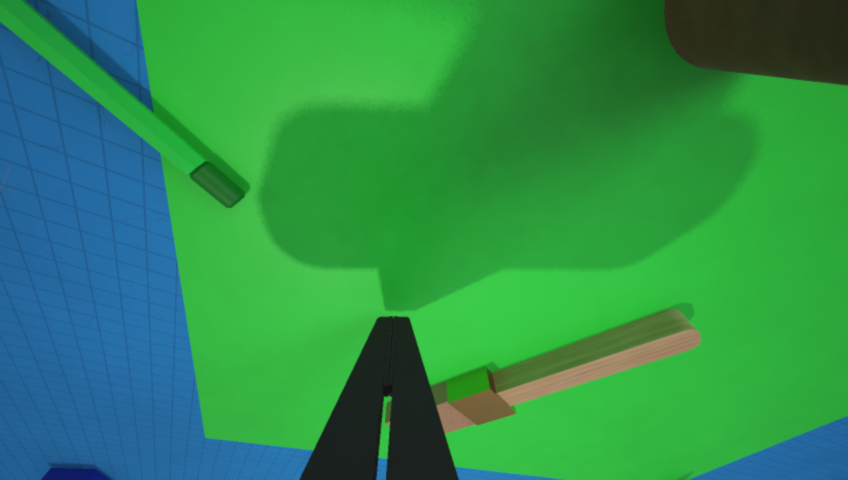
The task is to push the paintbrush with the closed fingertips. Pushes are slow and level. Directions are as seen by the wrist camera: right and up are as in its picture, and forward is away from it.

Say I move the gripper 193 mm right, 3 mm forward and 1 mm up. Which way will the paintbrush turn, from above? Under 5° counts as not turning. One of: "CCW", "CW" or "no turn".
no turn

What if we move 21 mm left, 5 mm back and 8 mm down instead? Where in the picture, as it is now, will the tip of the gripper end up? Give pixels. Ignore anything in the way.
[344, 343]

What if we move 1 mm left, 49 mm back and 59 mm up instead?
[372, 159]

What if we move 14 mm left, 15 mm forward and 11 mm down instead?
[369, 336]
